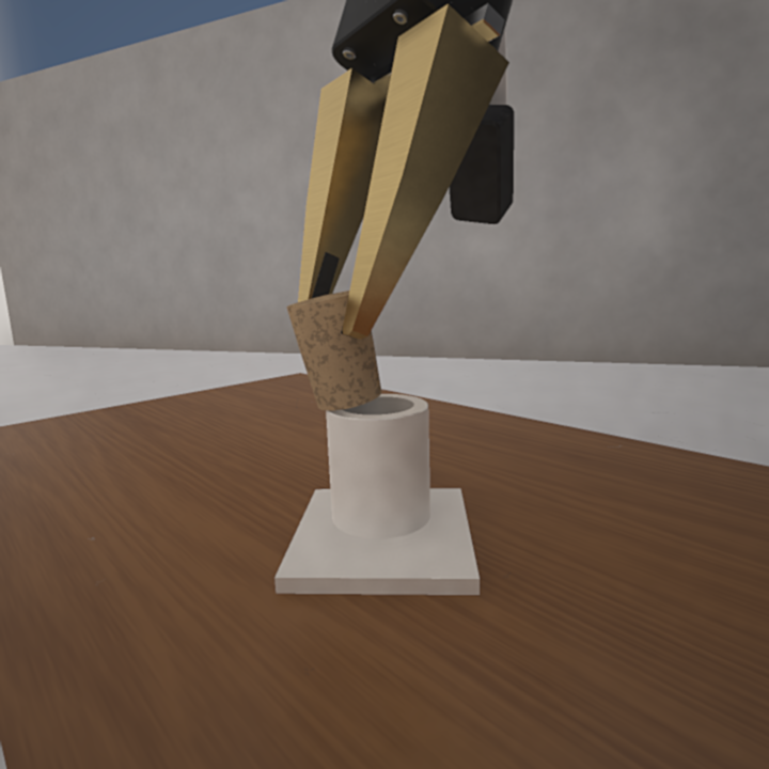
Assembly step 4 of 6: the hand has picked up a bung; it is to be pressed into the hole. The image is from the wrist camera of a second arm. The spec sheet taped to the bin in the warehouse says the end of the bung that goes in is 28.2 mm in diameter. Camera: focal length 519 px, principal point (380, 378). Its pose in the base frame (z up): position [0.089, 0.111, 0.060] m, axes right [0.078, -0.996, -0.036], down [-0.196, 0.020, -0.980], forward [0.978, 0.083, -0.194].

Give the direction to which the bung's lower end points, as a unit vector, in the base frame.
[0.06, -0.18, -0.98]

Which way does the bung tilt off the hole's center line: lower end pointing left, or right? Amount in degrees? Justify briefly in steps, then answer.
Lower end at (349, 398)
30 mm back along its center line: (331, 324)
If it were straight, that would be at (346, 322)
The difference has a component of 14.3 px left
At about 2.62 px/mm, that's 14.3 / 2.62 = 5.5 mm
Its rear end leans asin(5.5 / 30) = 11° that way, so its lower end points right
Answer: 11° right

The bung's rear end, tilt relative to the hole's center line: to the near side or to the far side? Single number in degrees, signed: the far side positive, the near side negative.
-2

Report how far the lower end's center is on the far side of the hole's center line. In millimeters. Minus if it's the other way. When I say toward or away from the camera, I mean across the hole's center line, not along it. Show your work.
Lower end at (349, 398), hole at (377, 405)
Gap along the axis ≈ 2.5 mm
Pushed straight in, it lands at (350, 405)
Its miss has a component of 1.3 px to the far side
Scale that way ≈ 0.62 px/mm
Offset = 1.3 / 0.62 = 2.1 mm
Answer: 2.1

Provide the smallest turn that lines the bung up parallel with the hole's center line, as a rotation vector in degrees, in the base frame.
[10, 3, 0]

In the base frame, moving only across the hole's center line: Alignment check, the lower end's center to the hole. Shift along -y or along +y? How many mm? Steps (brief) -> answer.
Move right ≈ 10.6 mm, along [0.12, -0.99, 0.00]
Move to the far side ≈ -2.1 mm, along [0.99, 0.12, 0.00]
y: 10.6 × -0.99 + -2.1 × 0.12 = -10.7 mm
Answer: 10.7 mm -y

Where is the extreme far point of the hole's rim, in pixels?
(375, 396)

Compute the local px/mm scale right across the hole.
2.5

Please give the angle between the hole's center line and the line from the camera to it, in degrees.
76

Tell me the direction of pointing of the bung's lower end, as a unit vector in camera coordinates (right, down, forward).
[0.22, 0.95, 0.23]

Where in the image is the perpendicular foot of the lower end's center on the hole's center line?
(376, 398)
